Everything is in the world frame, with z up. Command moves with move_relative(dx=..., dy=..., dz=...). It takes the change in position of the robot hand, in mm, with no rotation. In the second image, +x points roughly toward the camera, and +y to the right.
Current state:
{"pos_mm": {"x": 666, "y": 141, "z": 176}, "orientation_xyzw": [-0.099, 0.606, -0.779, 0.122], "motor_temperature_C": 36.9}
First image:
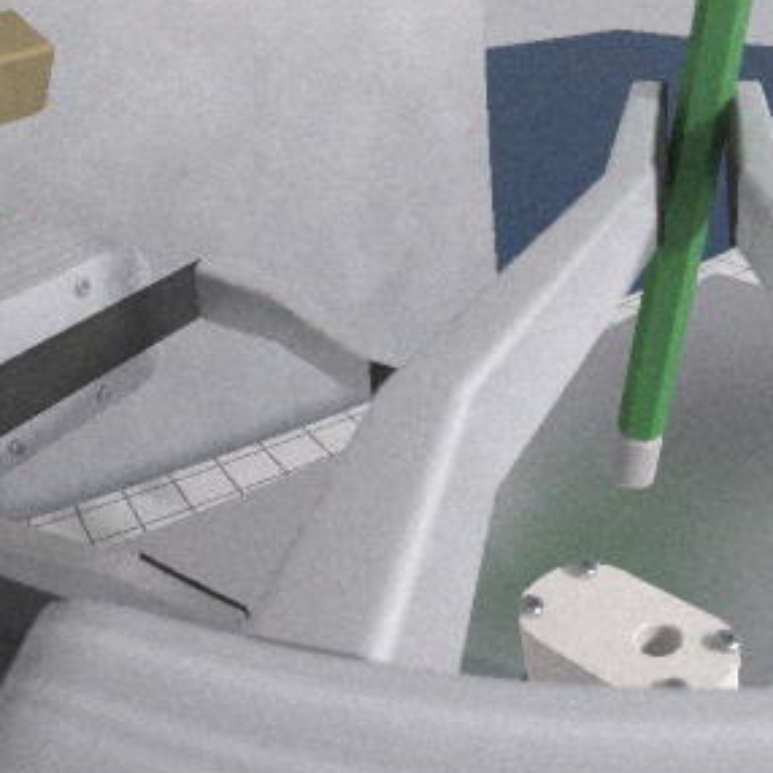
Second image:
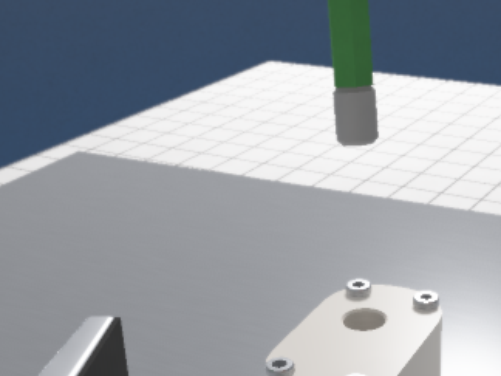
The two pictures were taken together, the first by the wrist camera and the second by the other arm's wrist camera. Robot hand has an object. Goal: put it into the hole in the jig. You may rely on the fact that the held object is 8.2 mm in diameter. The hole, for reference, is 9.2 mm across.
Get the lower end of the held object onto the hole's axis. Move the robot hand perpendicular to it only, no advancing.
move_relative(dx=-5, dy=0, dz=0)
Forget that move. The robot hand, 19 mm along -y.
move_relative(dx=0, dy=-19, dz=0)
